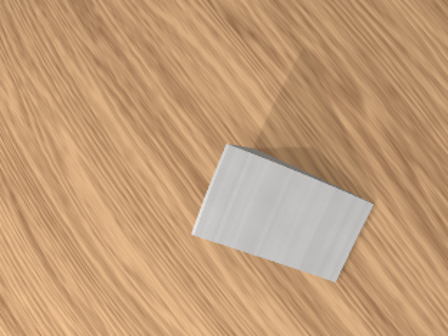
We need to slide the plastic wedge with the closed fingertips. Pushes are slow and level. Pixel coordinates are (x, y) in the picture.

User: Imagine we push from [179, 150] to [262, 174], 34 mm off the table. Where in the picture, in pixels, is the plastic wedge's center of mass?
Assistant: [269, 207]

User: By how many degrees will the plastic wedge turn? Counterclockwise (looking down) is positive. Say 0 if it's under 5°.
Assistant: -26
